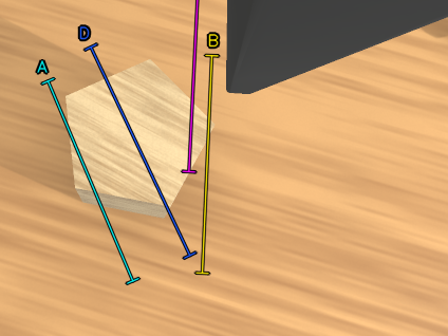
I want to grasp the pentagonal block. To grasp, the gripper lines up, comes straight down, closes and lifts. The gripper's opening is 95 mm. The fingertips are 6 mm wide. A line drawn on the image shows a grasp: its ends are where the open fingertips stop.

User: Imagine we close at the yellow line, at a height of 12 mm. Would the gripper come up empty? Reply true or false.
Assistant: true
